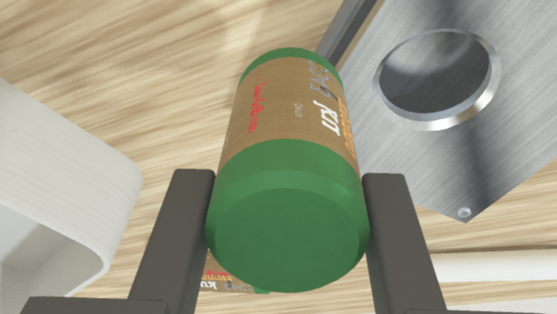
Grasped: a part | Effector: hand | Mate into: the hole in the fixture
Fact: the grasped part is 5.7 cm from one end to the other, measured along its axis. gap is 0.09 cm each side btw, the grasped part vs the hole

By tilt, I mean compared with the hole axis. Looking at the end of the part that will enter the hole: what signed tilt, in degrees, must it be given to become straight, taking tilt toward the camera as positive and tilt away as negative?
12°
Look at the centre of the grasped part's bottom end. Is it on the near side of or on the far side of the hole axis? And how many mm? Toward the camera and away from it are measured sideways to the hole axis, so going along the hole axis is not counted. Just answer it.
near side, 8 mm
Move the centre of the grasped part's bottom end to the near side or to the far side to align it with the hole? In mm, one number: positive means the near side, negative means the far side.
-8
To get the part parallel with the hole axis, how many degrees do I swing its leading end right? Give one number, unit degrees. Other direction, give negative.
6
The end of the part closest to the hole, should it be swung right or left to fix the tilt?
It should be swung right.
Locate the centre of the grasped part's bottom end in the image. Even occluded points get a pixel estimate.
(290, 97)
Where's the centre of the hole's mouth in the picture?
(434, 84)
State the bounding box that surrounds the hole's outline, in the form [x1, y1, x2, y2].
[379, 35, 492, 125]
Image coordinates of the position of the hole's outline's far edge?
(429, 125)
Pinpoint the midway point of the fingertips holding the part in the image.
(287, 184)
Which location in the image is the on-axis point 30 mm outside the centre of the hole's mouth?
(447, 161)
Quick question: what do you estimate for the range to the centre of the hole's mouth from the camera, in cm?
13.9 cm
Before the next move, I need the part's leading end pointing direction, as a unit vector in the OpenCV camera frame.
[0.05, -0.62, 0.79]
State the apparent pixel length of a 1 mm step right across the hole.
3.8
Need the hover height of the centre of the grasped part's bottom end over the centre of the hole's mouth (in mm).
12 mm
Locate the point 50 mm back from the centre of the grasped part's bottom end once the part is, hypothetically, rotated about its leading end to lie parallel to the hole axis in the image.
(266, 256)
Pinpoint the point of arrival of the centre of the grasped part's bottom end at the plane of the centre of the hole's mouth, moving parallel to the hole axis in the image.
(294, 69)
